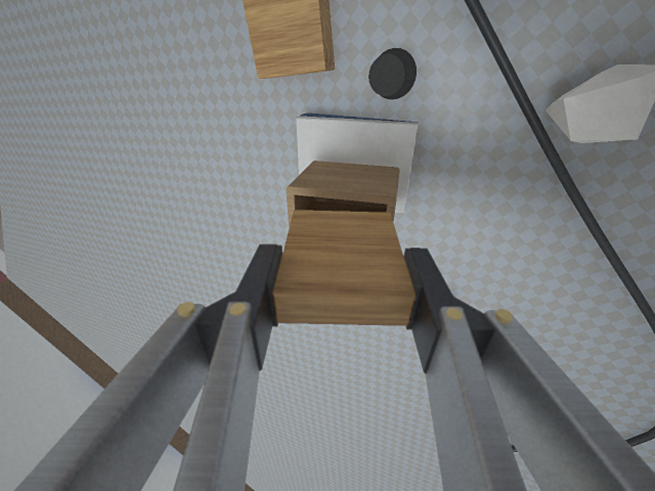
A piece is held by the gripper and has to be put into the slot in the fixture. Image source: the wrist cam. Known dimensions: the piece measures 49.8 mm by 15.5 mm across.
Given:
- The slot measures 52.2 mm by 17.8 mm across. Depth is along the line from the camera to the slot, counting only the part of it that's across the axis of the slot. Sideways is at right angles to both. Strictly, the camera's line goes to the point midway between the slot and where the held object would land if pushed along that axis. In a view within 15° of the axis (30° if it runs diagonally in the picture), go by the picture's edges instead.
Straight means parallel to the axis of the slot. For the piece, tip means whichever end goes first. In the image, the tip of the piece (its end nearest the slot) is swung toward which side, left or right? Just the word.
left

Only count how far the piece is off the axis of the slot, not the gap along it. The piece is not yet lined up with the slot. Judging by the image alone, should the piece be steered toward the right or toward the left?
Toward the left
